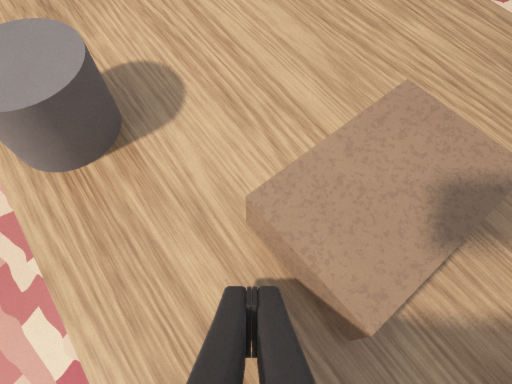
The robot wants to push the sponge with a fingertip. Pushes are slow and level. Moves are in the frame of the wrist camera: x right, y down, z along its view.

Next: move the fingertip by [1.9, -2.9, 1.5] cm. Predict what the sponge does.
It slides, and turns clockwise by about 10° (seen from above).

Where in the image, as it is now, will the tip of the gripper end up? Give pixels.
[294, 232]

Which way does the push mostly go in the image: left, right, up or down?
up

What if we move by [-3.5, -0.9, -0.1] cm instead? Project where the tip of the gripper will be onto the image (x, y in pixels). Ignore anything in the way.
[161, 287]
